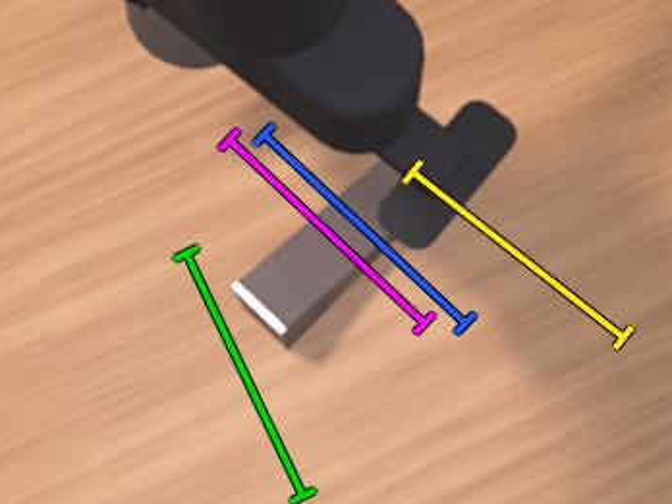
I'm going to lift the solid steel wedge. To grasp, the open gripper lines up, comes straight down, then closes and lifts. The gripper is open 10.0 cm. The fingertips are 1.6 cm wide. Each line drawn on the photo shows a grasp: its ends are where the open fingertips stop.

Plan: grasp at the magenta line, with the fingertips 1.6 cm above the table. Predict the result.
It's held firmly, and lifts cleanly.
